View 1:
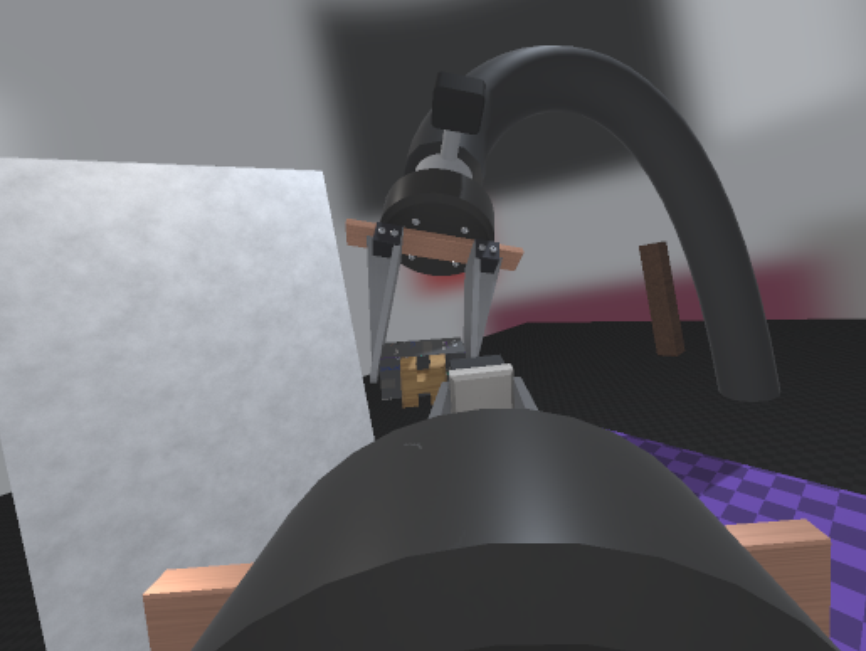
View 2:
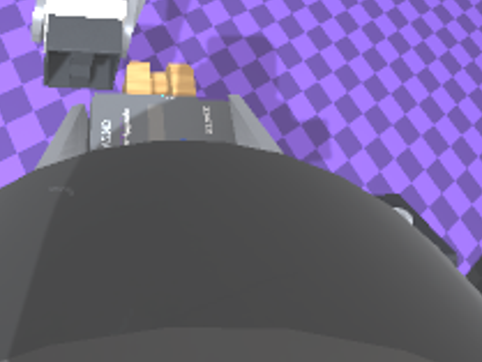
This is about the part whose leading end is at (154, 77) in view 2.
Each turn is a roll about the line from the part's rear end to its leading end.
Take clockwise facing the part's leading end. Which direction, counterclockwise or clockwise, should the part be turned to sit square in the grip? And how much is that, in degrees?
Clockwise, 11°
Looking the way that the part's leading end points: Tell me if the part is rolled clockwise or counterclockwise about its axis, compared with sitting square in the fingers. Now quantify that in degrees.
Clockwise, 11°
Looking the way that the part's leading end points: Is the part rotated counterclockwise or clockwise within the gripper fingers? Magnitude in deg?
Clockwise, 11°
